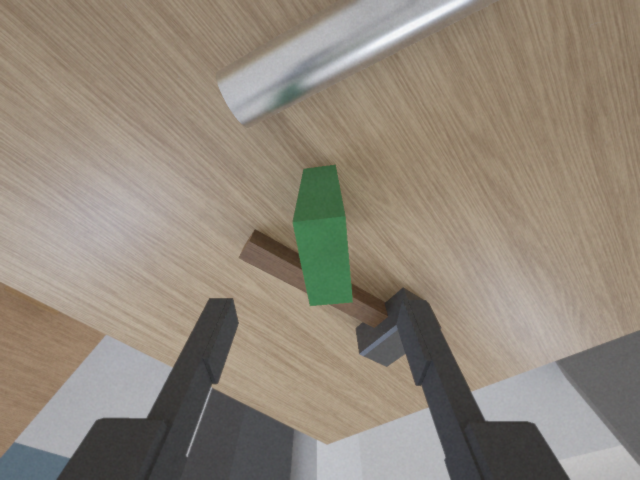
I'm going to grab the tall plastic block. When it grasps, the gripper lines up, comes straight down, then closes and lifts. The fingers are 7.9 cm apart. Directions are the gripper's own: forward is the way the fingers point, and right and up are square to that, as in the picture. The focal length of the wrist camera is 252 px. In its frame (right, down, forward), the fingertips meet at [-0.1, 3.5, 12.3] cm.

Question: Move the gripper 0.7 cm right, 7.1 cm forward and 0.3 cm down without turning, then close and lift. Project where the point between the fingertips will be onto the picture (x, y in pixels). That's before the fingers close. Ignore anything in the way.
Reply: [328, 241]

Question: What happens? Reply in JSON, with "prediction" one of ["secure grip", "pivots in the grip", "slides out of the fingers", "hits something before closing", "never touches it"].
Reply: {"prediction": "secure grip"}

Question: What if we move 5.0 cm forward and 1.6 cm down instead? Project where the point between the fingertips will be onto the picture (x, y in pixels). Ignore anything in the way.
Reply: [318, 272]

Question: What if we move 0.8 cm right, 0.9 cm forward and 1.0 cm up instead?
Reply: [334, 283]
